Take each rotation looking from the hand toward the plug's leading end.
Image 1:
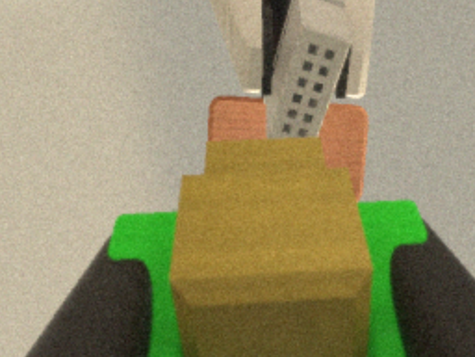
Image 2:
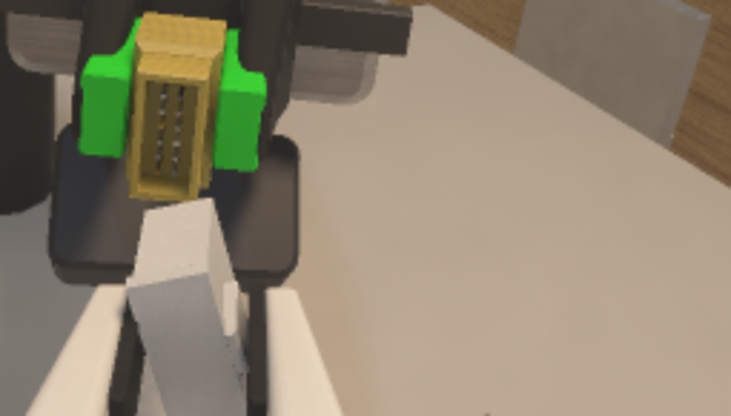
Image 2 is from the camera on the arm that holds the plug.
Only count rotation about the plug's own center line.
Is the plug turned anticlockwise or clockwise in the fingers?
Anticlockwise
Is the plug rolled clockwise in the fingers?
No
